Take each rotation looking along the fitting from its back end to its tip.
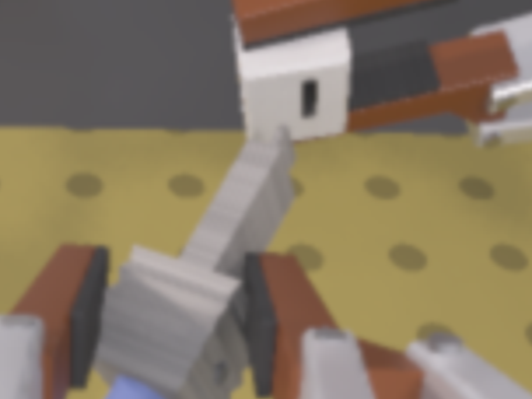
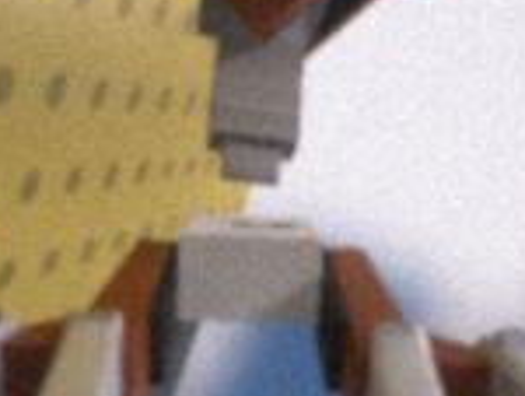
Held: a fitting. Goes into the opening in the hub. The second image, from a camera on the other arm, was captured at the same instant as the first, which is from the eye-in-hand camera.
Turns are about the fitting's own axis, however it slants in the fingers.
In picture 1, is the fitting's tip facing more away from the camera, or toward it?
Away
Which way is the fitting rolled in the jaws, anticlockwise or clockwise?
Anticlockwise
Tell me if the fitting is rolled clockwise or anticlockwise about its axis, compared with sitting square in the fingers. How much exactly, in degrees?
19 degrees anticlockwise
